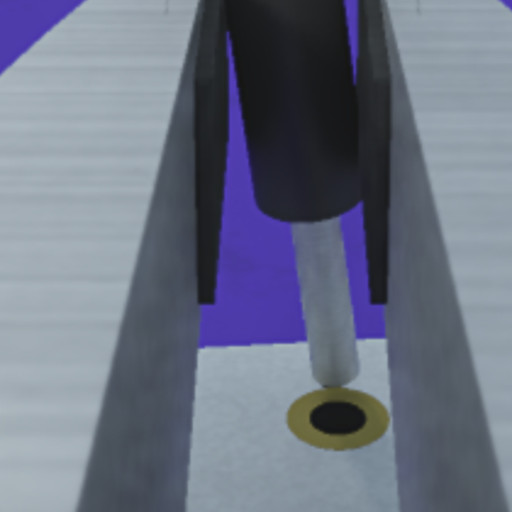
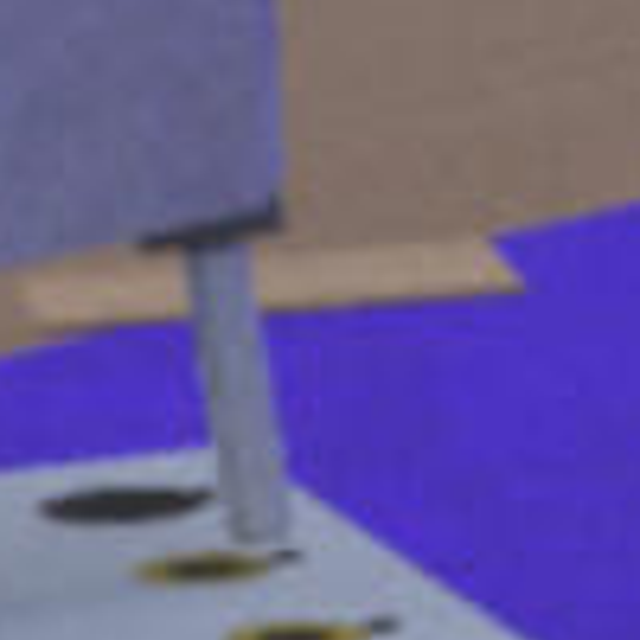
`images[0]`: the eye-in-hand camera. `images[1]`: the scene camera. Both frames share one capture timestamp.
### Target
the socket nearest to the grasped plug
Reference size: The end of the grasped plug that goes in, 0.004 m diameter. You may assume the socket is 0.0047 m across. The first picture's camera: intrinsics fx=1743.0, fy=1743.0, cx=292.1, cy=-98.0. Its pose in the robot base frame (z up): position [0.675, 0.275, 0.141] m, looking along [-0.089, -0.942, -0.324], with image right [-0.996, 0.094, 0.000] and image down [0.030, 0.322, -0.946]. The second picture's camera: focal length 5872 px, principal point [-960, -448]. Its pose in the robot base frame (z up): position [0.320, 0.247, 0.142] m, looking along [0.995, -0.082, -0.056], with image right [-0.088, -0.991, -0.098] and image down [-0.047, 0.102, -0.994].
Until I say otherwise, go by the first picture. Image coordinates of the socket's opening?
[337, 418]
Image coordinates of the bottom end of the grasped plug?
[336, 376]
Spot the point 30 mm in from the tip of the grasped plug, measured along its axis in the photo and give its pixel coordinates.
[292, 57]
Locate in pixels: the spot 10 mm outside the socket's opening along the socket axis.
[338, 311]
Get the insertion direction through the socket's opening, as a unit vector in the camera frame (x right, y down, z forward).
[0.00, 0.95, 0.32]
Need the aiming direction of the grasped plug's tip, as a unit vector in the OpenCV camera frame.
[0.12, 0.92, 0.38]
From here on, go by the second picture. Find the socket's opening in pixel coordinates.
[203, 569]
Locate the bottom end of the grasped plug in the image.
[262, 539]
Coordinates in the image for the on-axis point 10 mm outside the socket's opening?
[189, 404]
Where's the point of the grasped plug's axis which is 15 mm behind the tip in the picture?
[220, 289]
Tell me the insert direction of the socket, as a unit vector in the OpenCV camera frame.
[0.10, 0.99, 0.06]
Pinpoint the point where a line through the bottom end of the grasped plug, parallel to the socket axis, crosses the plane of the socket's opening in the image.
[264, 563]
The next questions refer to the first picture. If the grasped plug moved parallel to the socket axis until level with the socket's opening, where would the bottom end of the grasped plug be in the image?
[336, 391]
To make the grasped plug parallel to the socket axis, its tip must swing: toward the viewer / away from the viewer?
Toward
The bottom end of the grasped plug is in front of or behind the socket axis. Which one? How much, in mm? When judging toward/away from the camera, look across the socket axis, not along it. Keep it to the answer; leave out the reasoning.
Behind, 3.7 mm
